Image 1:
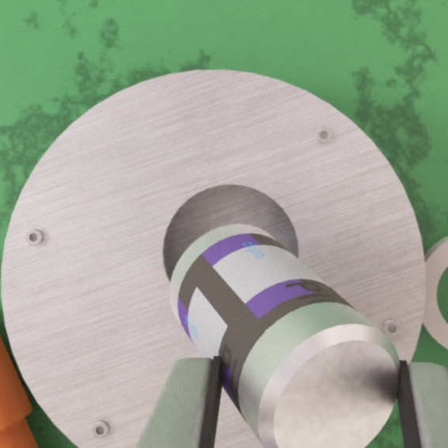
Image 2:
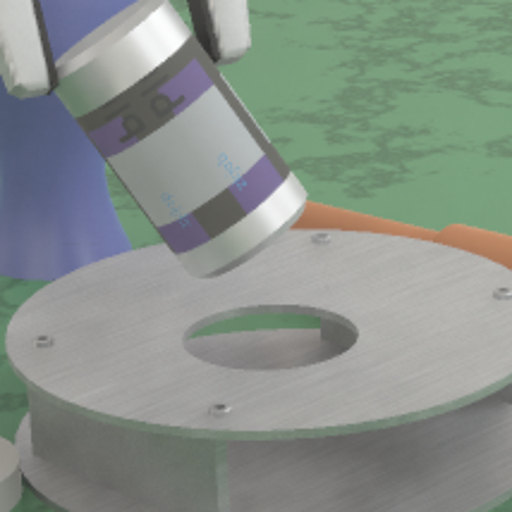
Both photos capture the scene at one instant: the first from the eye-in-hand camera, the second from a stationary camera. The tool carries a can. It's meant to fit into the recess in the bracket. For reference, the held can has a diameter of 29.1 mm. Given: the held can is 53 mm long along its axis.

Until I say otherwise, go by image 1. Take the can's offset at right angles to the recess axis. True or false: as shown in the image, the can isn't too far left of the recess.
True

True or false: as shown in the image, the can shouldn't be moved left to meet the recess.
False

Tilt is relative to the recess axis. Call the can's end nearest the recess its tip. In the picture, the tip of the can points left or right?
left

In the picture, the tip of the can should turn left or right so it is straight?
right

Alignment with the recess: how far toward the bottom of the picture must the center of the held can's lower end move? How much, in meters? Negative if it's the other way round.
-0.0041

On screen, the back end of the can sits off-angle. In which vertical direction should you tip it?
Up

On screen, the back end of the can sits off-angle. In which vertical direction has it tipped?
Down
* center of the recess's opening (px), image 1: (230, 252)
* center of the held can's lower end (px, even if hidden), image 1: (226, 278)
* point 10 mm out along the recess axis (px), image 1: (226, 256)
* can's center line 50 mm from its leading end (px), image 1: (330, 396)
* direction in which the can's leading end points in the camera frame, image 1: [-0.45, -0.29, 0.85]
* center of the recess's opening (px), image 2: (270, 336)
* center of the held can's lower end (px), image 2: (253, 241)
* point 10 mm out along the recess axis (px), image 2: (267, 290)
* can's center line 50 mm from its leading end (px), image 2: (109, 43)
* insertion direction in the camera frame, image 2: [0.07, 0.94, 0.33]
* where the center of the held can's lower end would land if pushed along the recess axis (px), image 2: (257, 330)
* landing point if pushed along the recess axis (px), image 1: (233, 268)
